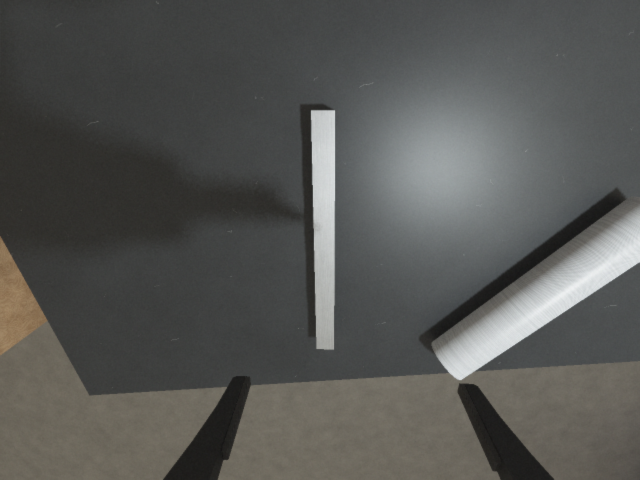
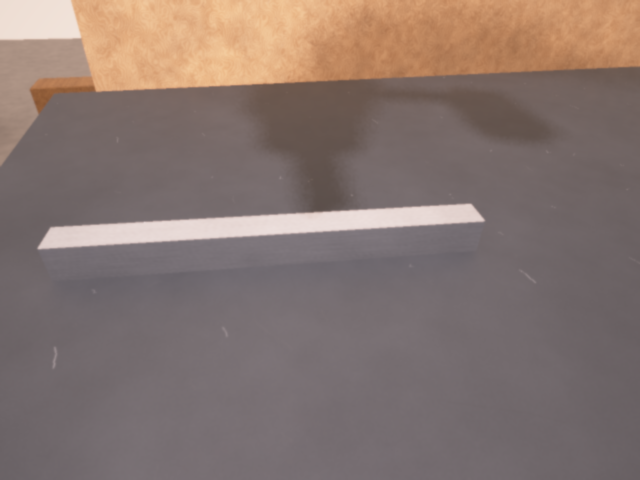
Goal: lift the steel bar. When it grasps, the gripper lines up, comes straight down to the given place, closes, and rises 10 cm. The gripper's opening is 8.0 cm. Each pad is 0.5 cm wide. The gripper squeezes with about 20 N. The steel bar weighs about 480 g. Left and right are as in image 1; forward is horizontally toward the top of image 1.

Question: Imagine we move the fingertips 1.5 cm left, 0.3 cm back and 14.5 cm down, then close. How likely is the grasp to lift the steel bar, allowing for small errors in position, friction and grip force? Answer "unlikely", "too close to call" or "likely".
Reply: likely
